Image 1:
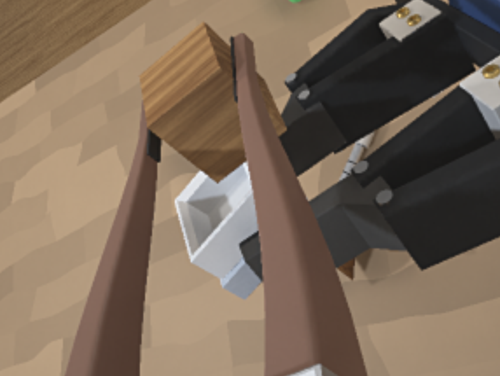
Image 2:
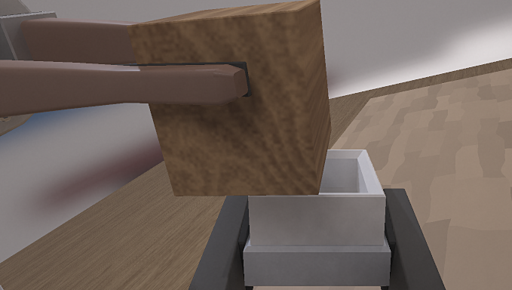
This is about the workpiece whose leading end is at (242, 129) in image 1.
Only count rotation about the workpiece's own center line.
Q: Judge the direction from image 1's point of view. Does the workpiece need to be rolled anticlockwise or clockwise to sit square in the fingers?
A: Clockwise
